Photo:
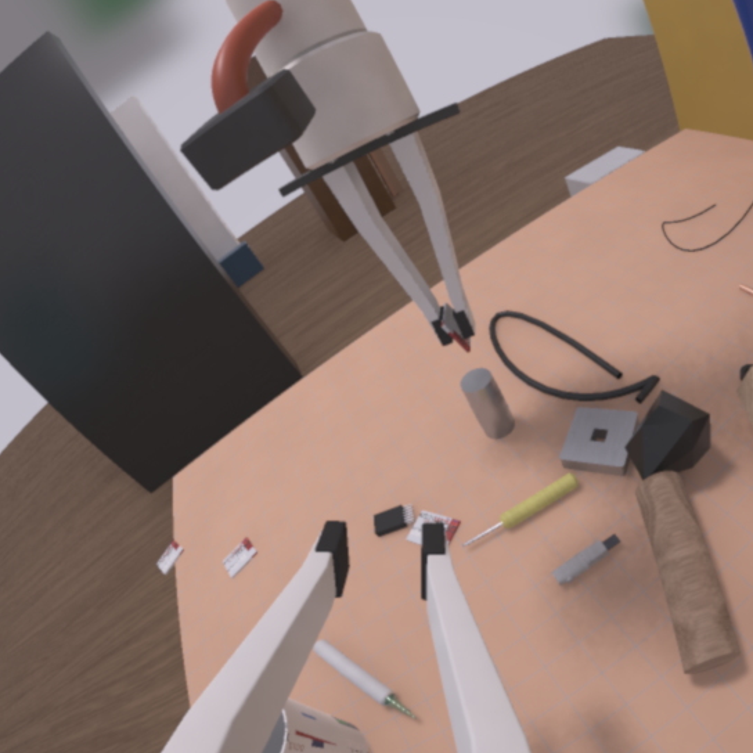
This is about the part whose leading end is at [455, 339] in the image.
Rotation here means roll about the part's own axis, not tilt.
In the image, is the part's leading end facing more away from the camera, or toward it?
Toward
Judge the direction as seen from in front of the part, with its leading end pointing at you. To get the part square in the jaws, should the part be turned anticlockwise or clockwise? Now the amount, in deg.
19° clockwise
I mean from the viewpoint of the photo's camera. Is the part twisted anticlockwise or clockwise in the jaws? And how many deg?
19° anticlockwise
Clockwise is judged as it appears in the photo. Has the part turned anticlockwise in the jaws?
Yes
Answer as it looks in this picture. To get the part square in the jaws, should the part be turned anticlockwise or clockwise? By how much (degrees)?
19° clockwise
